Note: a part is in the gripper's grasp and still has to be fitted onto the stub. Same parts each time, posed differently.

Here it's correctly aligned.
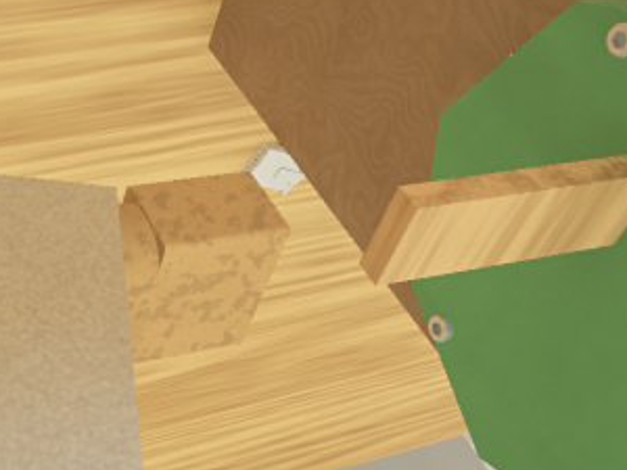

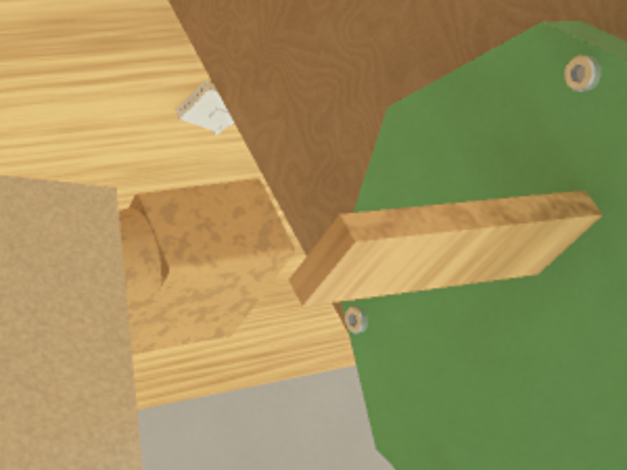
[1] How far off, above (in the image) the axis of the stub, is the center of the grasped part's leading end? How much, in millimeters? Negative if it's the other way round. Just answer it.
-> 1.5

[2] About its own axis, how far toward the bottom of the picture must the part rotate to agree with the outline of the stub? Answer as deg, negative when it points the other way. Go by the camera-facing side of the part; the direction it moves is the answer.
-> -3

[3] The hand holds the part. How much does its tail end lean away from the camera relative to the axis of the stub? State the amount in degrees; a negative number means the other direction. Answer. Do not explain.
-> 4

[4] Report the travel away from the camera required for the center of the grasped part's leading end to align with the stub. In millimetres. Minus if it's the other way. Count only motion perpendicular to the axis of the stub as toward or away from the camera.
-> -0.9

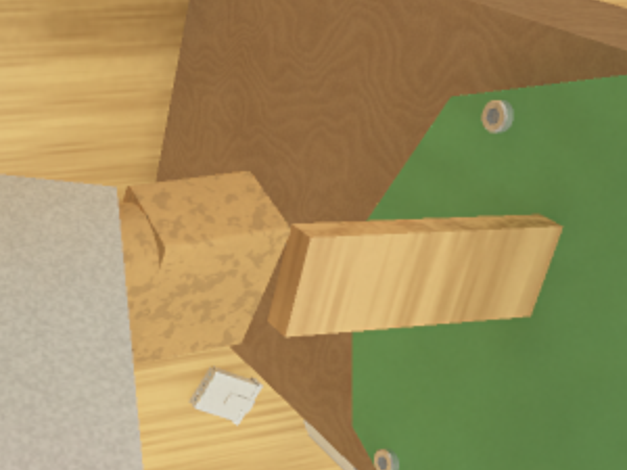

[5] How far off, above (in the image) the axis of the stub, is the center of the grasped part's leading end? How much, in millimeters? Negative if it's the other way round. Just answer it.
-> 3.5

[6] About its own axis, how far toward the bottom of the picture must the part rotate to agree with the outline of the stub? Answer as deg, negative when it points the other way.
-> -19

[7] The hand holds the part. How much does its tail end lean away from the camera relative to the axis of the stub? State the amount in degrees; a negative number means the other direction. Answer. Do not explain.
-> 3

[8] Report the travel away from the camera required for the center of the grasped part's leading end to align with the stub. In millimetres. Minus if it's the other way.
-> 2.0

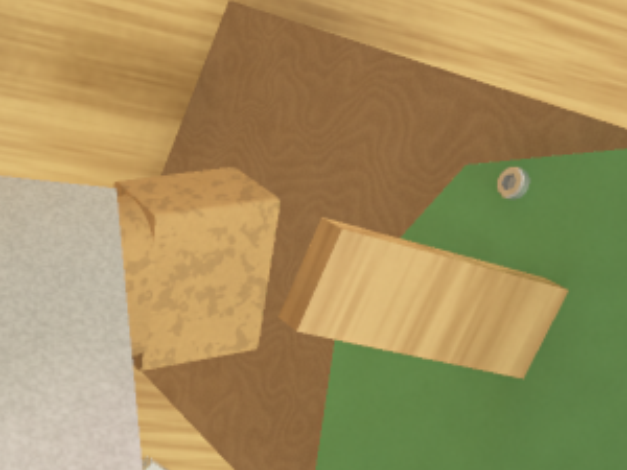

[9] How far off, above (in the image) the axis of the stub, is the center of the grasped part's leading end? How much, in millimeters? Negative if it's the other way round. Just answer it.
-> 0.1

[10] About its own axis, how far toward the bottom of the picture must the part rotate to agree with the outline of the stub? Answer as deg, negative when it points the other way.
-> -4

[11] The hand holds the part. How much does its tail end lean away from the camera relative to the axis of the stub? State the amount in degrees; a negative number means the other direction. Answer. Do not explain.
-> 4

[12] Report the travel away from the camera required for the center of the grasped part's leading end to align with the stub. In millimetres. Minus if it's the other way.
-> -2.0

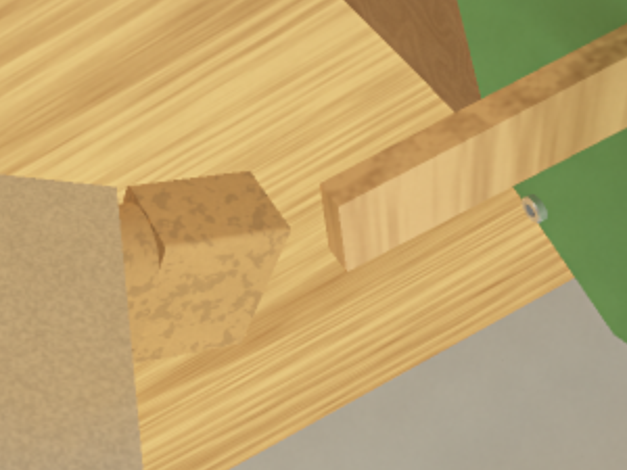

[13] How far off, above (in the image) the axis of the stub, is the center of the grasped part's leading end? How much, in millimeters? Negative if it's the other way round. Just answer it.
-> 2.0

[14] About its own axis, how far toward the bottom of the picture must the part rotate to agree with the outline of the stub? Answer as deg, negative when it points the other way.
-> 0

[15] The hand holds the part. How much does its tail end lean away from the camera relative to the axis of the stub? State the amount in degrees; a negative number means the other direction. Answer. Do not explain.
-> -23

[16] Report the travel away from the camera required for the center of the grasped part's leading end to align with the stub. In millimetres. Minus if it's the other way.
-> 0.7

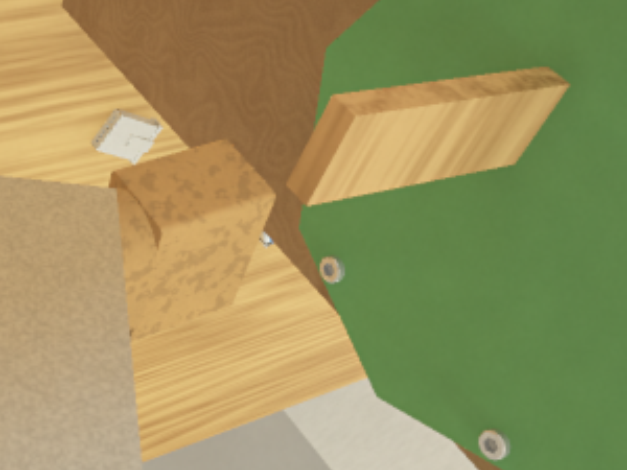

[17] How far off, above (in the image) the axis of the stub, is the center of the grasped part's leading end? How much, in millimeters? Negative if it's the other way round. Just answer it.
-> -8.0

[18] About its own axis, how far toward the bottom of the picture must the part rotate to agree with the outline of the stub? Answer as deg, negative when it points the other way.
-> -1

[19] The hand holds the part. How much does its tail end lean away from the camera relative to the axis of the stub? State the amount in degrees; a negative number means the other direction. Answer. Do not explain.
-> 6

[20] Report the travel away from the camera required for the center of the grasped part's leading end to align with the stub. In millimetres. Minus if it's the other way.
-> -10.0

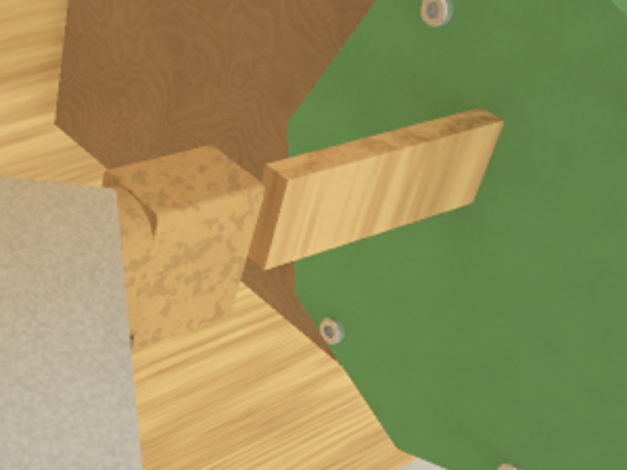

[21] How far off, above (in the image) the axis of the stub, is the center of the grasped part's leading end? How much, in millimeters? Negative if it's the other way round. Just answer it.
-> -0.2

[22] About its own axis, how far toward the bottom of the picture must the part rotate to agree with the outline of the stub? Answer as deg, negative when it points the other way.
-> -1

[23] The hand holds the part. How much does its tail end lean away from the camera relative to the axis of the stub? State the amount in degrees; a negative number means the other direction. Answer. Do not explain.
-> 0

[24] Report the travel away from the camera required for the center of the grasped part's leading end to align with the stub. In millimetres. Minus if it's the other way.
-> 0.2

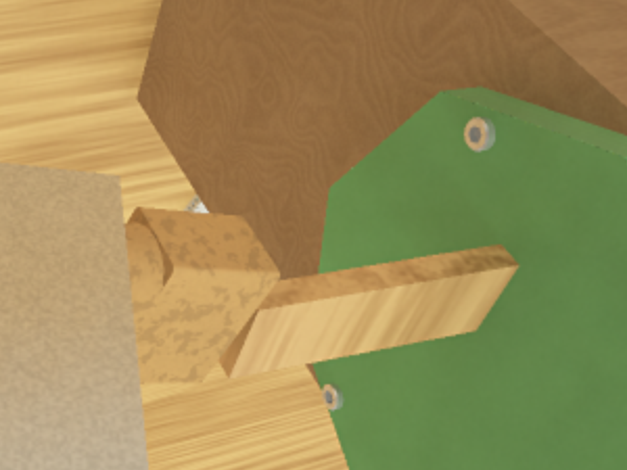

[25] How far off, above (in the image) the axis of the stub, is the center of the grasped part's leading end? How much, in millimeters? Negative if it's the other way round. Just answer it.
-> 5.3

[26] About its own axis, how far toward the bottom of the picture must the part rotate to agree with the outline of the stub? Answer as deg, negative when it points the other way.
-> 0

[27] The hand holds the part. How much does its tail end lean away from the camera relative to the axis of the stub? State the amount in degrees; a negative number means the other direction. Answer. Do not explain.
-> -13

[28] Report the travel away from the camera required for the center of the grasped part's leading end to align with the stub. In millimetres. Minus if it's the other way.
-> 5.6
